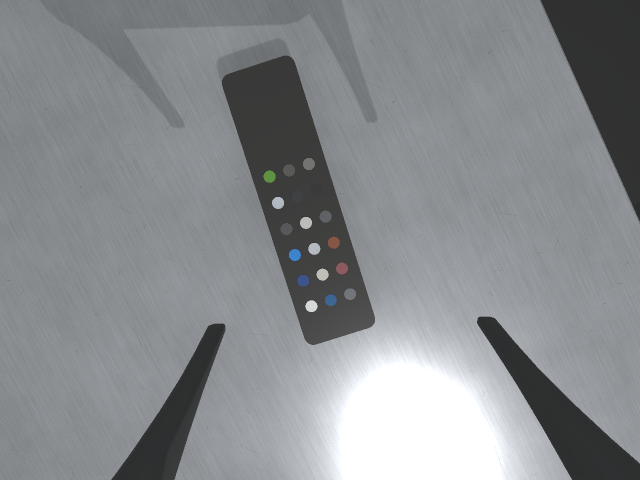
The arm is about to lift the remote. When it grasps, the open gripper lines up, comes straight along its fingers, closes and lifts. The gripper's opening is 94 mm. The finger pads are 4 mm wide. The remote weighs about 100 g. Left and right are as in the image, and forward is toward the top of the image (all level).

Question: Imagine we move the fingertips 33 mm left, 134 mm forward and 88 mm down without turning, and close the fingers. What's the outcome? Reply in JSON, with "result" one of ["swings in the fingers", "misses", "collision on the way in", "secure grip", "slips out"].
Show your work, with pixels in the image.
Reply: Open fingertips: [196, 47] and [367, 42]
Their height above the table: 27 mm
Way in: clear.
Between the pads: nothing. They close 33 mm to the side of it.
Answer: {"result": "misses"}
